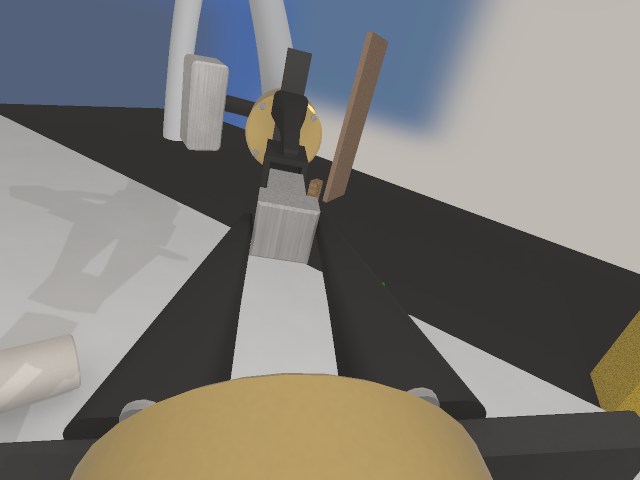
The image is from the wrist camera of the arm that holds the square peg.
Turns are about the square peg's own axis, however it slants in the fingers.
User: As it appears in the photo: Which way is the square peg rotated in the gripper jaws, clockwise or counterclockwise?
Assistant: clockwise
